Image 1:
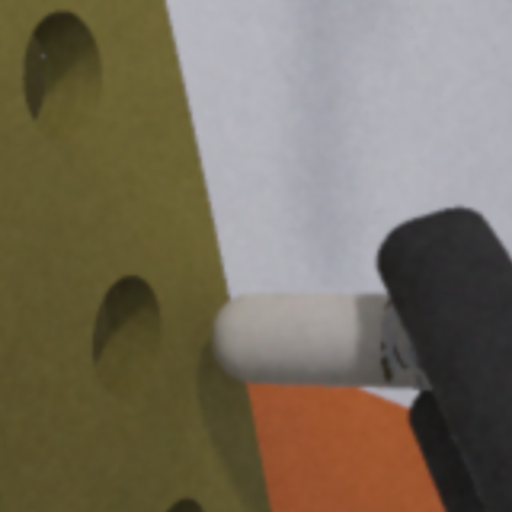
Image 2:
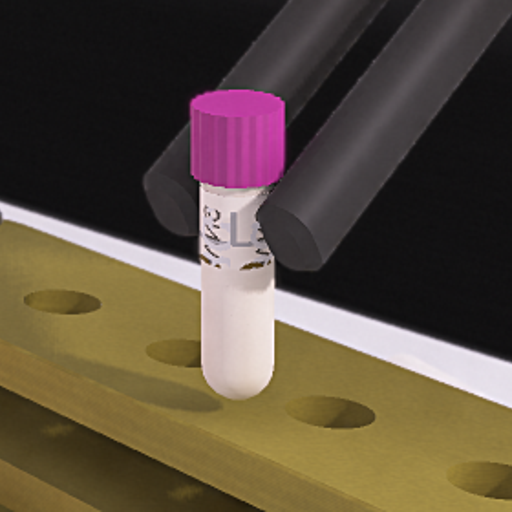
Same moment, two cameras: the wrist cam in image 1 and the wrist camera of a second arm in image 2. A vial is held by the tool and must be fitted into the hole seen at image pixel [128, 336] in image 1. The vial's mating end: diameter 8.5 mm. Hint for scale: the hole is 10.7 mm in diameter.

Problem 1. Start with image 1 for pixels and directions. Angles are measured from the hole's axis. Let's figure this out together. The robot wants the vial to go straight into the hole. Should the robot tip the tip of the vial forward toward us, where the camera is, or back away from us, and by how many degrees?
Back away from us, 5 degrees.
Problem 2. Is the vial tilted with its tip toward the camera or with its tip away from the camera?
It's tilted 5° with its tip toward the camera.
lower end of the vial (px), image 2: [237, 395]
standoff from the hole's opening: 2.2 mm
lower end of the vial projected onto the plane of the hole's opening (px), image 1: [195, 335]
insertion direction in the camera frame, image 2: [-0.03, 0.98, 0.18]
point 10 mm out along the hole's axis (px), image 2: [335, 331]
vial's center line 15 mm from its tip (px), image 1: [367, 339]
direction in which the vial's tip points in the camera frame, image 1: [-0.82, 0.04, 0.58]
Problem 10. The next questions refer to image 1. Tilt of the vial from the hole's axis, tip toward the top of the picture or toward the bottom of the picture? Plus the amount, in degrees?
down, 4°
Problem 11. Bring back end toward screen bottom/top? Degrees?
Toward screen bottom, 4°
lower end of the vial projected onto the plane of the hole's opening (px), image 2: [236, 413]
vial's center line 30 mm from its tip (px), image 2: [237, 154]
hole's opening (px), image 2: [330, 412]
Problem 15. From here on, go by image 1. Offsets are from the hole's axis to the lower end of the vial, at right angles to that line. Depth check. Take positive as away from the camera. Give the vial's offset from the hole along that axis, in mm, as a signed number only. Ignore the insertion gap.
+11.4
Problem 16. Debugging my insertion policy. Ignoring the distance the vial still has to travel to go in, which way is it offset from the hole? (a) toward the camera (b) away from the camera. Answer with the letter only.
b
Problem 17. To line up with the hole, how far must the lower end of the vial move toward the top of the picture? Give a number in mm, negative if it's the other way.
-0.8
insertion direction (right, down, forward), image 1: [-0.76, -0.03, 0.65]
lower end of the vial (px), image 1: [215, 337]
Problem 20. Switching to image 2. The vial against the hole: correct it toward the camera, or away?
away
